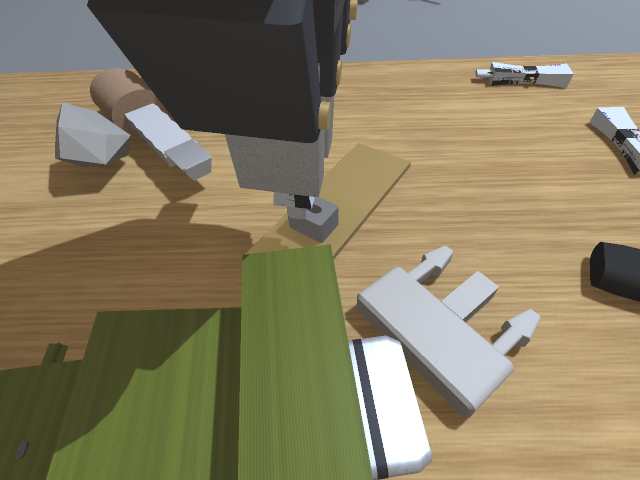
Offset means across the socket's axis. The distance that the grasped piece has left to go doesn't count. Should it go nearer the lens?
No
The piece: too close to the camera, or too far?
Too close
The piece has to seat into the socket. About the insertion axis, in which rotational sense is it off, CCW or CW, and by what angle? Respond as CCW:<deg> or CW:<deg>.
CCW:25
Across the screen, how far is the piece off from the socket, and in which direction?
5.3 mm to the left
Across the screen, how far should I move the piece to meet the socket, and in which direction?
5.3 mm to the right
